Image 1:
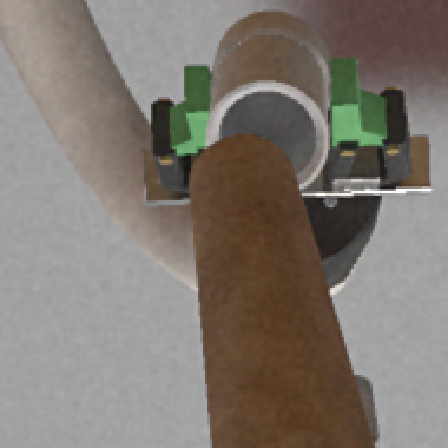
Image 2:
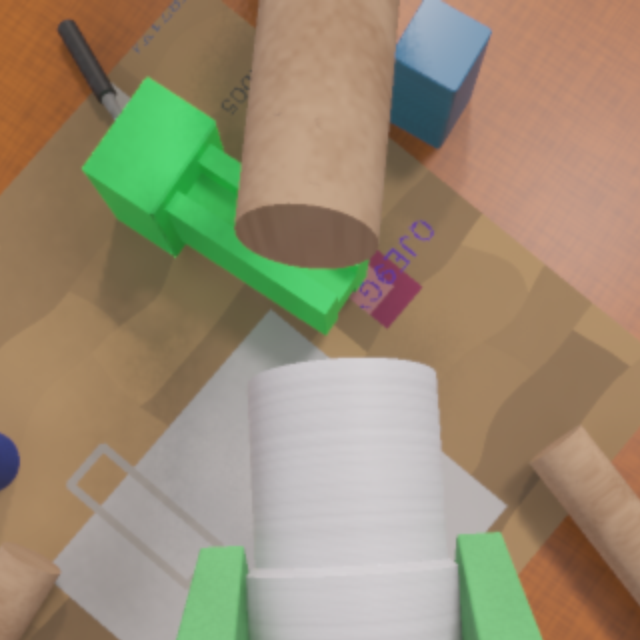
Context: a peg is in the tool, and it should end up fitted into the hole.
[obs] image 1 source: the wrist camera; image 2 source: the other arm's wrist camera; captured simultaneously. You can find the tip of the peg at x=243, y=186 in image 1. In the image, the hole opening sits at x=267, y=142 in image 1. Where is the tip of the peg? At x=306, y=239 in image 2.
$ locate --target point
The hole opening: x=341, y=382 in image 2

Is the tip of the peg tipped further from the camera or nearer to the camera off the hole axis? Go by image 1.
further
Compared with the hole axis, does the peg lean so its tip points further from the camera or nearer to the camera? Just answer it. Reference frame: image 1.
further
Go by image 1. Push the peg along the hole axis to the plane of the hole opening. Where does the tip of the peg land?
x=248, y=135
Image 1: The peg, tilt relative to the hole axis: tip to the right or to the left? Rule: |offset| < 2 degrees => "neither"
left
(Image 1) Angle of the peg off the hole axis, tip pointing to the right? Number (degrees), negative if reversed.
-8
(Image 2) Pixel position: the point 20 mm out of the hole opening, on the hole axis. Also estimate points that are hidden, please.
x=335, y=270
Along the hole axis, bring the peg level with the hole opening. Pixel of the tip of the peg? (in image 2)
x=314, y=386
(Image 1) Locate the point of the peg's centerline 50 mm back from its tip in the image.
x=265, y=303
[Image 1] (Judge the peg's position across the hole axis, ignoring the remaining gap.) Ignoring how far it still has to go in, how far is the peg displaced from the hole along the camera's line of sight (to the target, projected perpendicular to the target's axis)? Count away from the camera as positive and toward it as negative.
-1 mm
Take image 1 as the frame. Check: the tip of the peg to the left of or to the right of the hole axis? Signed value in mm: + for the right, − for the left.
-5
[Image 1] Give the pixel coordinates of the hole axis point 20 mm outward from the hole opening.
x=264, y=179
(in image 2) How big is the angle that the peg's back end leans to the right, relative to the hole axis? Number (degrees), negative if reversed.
+8
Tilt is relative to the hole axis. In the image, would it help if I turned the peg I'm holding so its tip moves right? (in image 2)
Yes
